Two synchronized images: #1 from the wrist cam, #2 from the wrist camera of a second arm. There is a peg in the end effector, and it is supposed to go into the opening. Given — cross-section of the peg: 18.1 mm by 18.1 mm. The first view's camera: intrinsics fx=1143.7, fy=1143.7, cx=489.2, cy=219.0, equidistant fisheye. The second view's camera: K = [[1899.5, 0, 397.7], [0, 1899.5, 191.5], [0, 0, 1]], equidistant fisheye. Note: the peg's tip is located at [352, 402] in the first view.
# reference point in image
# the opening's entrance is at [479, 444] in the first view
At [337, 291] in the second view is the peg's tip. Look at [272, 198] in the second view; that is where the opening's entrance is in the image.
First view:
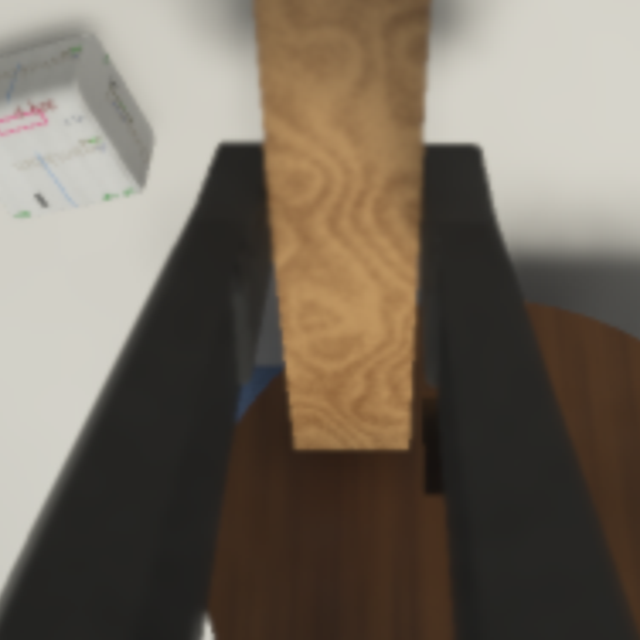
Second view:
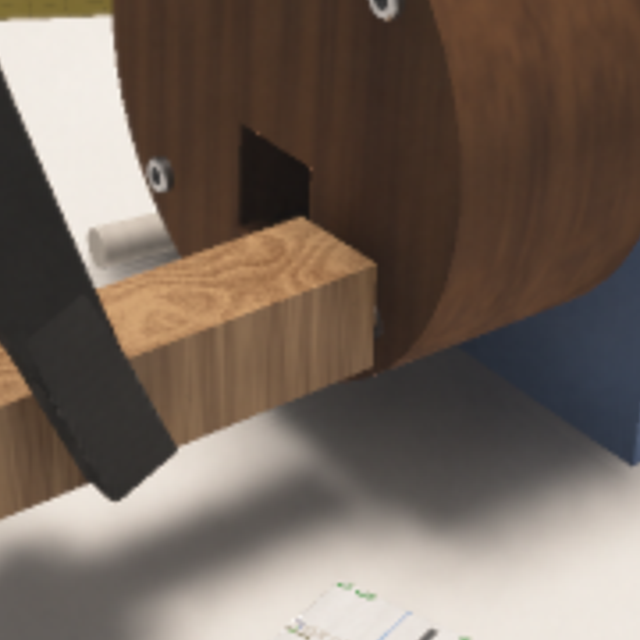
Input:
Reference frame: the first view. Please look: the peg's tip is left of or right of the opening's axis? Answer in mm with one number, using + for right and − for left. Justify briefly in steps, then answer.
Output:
Tip at [352, 402], opening at [479, 444]
Gap along the axis ≈ 2.5 mm
Pushed straight in, it lands at [352, 409]
Its miss has a component of 130.2 px left
Scale that way ≈ 6.08 px/mm
Offset = 130.2 / 6.08 = 21.4 mm
Answer: -21.4
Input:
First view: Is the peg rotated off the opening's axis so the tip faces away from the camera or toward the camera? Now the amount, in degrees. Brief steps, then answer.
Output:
Tip at [352, 402]
50 mm back along its center line: [347, 192]
If it were straight, that would be at [357, 198]
The difference has a component of 5.2 px away from the camera
At about 5.78 px/mm, that's 5.2 / 5.78 = 0.9 mm
Its tail end leans asin(0.9 / 50) = 1° that way, so its tip points toward the camera
Answer: Toward, 1 deg
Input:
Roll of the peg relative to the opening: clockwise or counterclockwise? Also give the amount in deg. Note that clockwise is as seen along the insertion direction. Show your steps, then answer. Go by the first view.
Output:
Across its tip, its midline runs from [297, 401] to [408, 402]
Matched to the opening, that would run from [297, 400] to [408, 402]
So it's rolled about 0°
Answer: 0 deg
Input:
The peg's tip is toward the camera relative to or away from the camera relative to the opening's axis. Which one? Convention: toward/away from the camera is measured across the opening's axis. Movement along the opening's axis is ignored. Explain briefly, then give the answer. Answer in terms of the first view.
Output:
The first view: tip at [352, 402], opening at [479, 444]
The second view: tip at [337, 291], opening at [272, 198]
Let g be the gap along the axis, d the offset away from the first view's camera, and s the offset to the right in the first view
s ≈ -21.4 mm
In the first view it looks 2.5 mm out along the axis: 0.5 g + 0.86 d + 0.1 s = 2.5
In the second view it looks -5.4 mm out along the axis: 0.85 g + 0.33 d + 0.41 s = -5.4
Solving: g = 2.4 mm, d = 4.0 mm
Answer: Away
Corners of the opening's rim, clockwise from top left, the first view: [422, 394], [532, 397], [539, 494], [423, 493]
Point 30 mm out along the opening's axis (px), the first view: [500, 340]
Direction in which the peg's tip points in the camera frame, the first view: [-0.08, 0.67, 0.74]
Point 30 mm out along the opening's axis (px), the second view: [112, 247]
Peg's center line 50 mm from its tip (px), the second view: [58, 398]
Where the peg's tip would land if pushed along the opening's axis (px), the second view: [349, 287]
